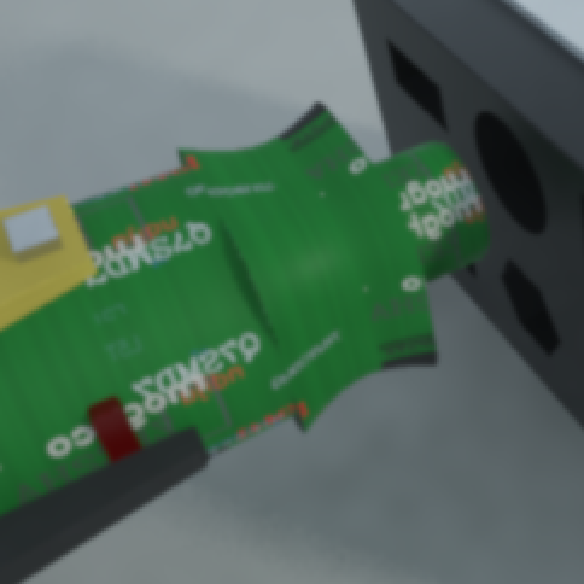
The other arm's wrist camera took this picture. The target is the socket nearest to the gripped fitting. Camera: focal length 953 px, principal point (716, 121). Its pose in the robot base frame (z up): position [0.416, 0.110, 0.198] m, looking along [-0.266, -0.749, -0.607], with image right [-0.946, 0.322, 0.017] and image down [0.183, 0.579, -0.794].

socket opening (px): (509, 173)
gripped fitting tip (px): (459, 198)
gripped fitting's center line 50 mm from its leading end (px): (200, 307)
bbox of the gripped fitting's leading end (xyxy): [431, 142, 489, 254]
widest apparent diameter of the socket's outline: 136 px
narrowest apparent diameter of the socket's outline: 46 px
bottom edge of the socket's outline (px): (539, 234)
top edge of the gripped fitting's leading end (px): (435, 143)
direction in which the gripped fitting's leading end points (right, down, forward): [0.77, -0.34, 0.54]
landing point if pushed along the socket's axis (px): (502, 178)
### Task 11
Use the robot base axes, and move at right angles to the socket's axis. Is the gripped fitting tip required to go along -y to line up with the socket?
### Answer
no
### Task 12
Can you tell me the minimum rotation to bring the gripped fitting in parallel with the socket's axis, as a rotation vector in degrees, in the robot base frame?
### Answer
[-1, 2, 1]
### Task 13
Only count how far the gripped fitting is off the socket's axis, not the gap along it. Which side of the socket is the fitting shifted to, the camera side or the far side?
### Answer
The far side, 5.2 mm.
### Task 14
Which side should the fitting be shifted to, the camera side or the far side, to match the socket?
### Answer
The camera side, 5.2 mm.
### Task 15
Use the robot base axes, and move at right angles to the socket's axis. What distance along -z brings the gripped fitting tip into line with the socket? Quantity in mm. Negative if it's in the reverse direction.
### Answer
-3.7
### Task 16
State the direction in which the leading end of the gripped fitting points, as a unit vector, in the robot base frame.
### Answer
[-0.94, -0.35, -0.04]
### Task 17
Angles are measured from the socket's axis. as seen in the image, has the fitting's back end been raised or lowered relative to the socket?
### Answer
it's been raised.
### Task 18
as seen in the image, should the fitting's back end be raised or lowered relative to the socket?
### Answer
it should be lowered.
